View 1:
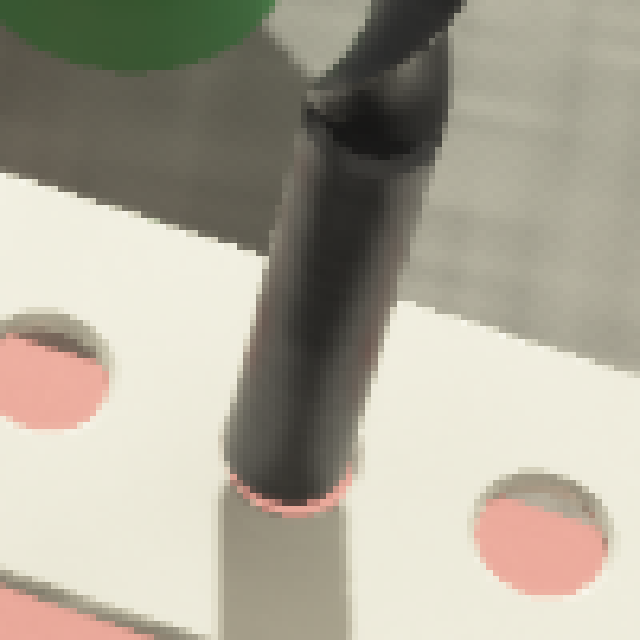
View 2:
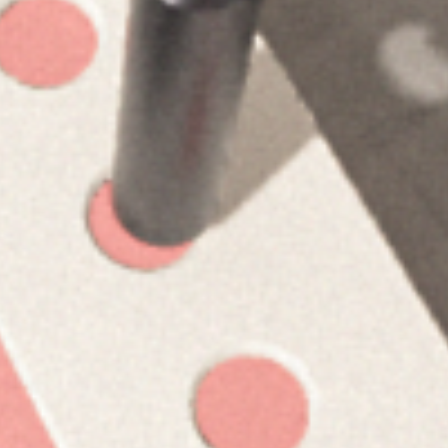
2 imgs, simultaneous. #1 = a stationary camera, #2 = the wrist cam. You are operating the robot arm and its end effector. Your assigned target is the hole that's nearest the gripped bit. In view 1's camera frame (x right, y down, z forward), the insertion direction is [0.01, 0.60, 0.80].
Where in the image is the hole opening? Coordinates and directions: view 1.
[291, 453]

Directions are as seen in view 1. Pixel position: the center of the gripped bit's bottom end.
[285, 455]

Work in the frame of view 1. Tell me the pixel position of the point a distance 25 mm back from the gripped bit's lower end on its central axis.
[335, 266]

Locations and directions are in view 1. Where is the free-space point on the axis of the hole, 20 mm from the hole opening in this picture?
[329, 300]

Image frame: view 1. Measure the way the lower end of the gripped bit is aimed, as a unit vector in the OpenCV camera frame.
[0.01, 0.59, 0.81]

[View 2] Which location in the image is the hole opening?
[146, 212]

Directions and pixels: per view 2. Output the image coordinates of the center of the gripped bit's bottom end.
[163, 200]

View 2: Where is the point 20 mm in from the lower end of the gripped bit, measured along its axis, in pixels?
[180, 97]

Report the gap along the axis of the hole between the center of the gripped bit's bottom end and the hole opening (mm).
1.7

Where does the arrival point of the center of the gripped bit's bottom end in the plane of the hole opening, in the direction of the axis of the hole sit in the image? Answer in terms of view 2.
[162, 208]

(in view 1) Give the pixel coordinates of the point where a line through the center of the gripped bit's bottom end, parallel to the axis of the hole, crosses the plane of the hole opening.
[282, 468]

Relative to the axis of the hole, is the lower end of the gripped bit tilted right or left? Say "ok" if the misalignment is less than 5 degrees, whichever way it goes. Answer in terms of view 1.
ok

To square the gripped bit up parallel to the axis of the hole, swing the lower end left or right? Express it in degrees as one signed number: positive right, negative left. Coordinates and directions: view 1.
0.4

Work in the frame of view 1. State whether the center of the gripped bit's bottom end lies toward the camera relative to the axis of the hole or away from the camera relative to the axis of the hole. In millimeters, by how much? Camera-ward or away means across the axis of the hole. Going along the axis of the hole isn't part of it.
1.3 mm toward

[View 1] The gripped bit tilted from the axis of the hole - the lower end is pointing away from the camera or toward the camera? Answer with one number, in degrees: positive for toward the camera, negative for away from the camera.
-0.7
